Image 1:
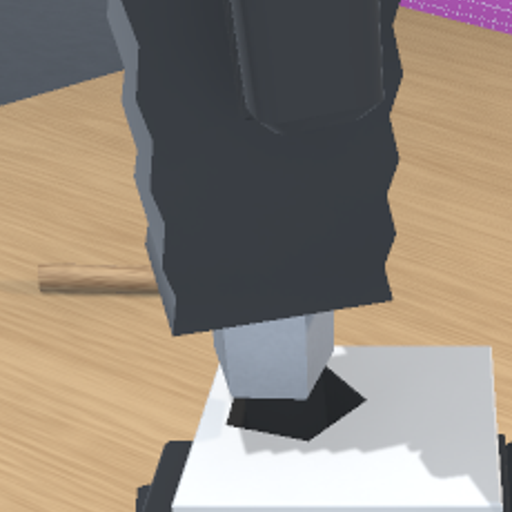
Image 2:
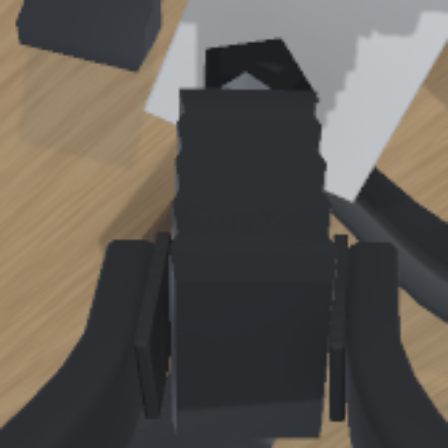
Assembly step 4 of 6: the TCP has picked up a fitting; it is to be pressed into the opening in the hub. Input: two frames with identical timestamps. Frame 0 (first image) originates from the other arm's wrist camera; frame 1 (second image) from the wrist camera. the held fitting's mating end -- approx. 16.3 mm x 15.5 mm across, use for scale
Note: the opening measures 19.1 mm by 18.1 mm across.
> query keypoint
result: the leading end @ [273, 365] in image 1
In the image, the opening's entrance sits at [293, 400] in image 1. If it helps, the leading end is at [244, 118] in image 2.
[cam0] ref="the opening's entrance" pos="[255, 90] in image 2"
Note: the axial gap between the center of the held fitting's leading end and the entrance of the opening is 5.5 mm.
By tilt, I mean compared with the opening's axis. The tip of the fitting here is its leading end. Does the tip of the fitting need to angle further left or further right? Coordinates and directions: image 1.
Further right

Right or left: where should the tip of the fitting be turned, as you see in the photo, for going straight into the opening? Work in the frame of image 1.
right

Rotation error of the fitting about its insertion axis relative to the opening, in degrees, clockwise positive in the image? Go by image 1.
-20.8

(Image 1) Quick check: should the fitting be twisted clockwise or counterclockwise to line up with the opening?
clockwise

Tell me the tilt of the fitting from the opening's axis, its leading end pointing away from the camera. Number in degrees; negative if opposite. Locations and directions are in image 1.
9.2

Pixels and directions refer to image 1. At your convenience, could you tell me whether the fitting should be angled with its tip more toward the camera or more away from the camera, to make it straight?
Toward
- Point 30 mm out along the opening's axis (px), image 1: [269, 191]
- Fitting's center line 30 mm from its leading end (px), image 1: [260, 164]
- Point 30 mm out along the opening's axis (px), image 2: [224, 196]
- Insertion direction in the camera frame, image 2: [0.11, -0.62, 0.78]
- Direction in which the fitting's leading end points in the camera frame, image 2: [-0.06, -0.61, 0.79]
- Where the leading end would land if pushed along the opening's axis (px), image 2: [250, 101]
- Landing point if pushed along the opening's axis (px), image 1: [277, 399]
